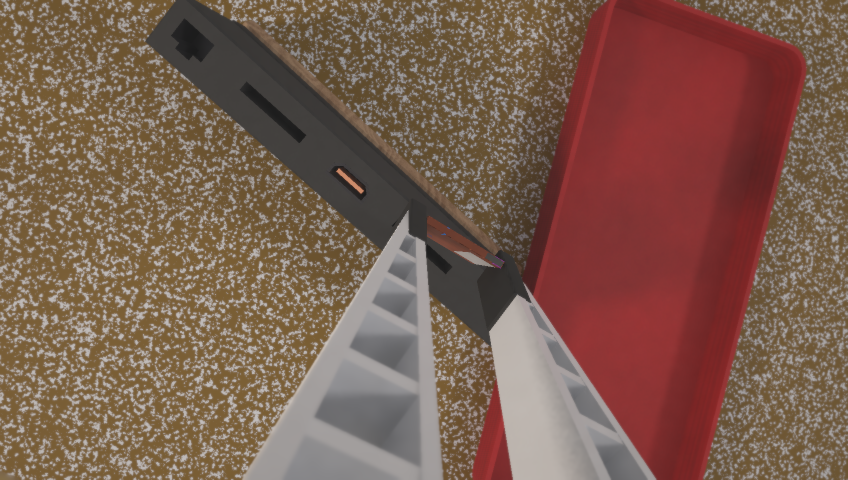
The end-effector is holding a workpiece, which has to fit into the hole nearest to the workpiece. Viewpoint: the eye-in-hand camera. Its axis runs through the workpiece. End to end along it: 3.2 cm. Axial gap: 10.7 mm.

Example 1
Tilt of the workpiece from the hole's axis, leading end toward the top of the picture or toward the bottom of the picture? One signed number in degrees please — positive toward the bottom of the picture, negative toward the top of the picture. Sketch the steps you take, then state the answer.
Leading end at (442, 242)
30 mm back along its center line: (463, 242)
If it were straight, that would be at (445, 265)
The difference has a component of 22.3 px toward the top of the picture
At about 3.61 px/mm, that's 22.3 / 3.61 = 6.2 mm
Its rear end leans asin(6.2 / 30) = 12° that way, so its leading end points toward the bottom of the picture
=> +12

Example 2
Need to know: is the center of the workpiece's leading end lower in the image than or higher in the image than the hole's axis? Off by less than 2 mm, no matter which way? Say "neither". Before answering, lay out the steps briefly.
Leading end at (442, 242), hole at (422, 246)
Gap along the axis ≈ 10.7 mm
Pushed straight in, it lands at (441, 235)
Its miss has a component of 10.9 px toward the top of the picture
Scale that way ≈ 2.82 px/mm
Offset = 10.9 / 2.82 = 3.9 mm
=> higher

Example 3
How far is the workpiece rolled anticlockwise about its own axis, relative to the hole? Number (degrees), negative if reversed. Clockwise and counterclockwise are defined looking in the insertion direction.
+11

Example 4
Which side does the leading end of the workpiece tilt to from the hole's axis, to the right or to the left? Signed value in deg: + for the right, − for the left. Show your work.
Leading end at (442, 242)
30 mm back along its center line: (463, 242)
If it were straight, that would be at (445, 265)
The difference has a component of 17.9 px to the right
At about 3.71 px/mm, that's 17.9 / 3.71 = 4.8 mm
Its rear end leans asin(4.8 / 30) = 9° that way, so its leading end points to the left
=> -9
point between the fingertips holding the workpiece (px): (452, 245)
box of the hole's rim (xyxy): [391, 218, 452, 274]
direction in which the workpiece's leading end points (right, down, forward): [-0.15, 0.00, 0.99]
